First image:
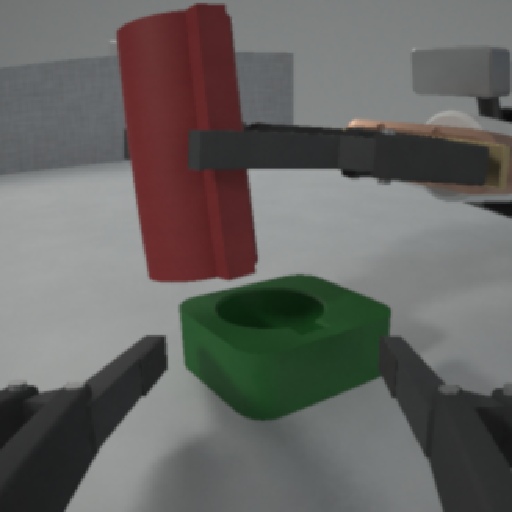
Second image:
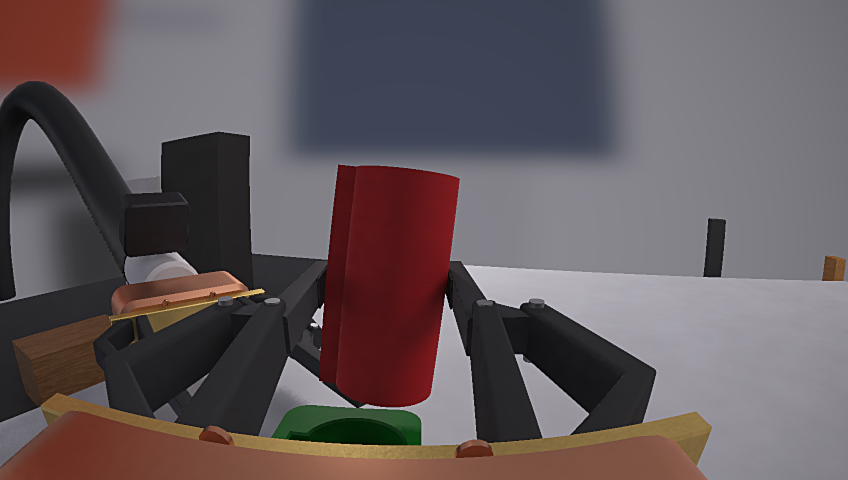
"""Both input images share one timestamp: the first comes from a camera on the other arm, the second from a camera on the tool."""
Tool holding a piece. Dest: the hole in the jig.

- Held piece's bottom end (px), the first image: (203, 267)
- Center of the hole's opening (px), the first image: (270, 305)
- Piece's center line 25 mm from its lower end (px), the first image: (193, 198)
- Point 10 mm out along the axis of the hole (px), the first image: (270, 280)
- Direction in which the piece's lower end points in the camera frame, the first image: [0.10, 0.95, 0.31]
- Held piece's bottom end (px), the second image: (383, 384)
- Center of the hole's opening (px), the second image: (352, 445)
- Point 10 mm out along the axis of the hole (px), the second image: (351, 425)
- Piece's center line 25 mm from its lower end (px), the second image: (389, 328)
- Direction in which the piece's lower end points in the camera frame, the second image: [-0.12, 0.99, 0.08]
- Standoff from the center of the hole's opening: 16.8 mm
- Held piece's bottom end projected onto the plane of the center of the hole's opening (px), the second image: (384, 417)
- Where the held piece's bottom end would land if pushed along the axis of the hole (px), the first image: (205, 310)

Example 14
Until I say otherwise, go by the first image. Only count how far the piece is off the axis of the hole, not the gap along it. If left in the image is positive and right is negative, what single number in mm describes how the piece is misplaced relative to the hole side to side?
+24.4 mm

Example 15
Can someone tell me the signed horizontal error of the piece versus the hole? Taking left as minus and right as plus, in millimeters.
-24.4 mm

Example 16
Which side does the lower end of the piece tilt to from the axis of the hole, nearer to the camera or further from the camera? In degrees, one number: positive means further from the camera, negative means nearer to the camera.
-4

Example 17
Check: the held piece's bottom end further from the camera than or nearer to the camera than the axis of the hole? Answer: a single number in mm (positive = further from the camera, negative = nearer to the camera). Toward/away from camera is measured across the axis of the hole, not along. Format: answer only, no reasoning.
-2.1

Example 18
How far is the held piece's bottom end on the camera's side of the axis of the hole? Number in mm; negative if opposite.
+2.1

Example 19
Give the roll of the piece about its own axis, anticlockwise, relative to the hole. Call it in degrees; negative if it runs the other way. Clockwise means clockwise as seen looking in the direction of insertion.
+2

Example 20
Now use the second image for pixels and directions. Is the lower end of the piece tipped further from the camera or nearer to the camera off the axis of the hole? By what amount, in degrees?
2° nearer
